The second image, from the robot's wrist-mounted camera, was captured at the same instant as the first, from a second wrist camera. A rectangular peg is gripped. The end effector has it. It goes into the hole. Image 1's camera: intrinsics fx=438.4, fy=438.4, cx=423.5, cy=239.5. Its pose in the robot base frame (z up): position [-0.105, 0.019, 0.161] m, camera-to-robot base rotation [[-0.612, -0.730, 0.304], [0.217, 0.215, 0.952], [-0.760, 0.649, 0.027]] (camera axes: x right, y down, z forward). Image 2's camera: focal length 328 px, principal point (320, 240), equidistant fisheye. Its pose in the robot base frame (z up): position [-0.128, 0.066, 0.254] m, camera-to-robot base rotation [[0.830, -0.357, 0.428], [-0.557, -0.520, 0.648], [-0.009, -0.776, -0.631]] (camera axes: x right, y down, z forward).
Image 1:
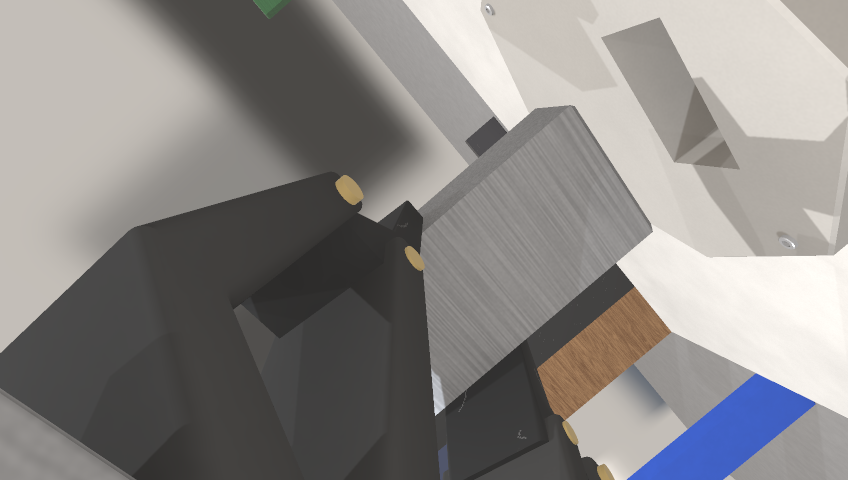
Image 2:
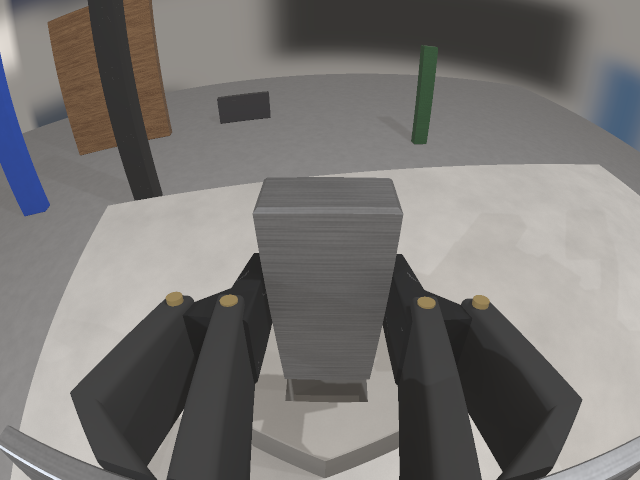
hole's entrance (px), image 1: (667, 101)
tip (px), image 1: (596, 165)
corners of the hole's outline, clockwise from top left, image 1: (600, 37), (659, 17), (740, 169), (674, 162)
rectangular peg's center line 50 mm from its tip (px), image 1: (443, 296)
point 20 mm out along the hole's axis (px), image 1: (606, 153)
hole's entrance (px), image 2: (326, 383)
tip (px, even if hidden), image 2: (327, 364)
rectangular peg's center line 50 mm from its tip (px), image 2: (327, 293)
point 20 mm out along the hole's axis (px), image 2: (327, 365)
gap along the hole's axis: 24 mm
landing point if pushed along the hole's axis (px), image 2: (326, 386)
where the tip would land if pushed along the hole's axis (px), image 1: (672, 100)
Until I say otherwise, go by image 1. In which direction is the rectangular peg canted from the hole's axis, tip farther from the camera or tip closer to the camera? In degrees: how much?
closer, 0.1°
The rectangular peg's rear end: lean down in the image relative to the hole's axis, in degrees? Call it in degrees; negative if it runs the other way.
0.2
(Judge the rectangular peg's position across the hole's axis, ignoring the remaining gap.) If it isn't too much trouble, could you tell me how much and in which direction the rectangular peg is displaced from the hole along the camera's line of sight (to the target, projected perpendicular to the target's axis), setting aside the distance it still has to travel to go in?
2 mm toward the camera
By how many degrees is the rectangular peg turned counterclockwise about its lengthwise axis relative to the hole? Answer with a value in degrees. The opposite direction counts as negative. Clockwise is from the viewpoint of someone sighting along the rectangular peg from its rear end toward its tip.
0.0
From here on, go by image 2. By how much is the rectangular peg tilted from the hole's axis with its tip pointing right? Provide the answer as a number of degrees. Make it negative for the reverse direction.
0.3
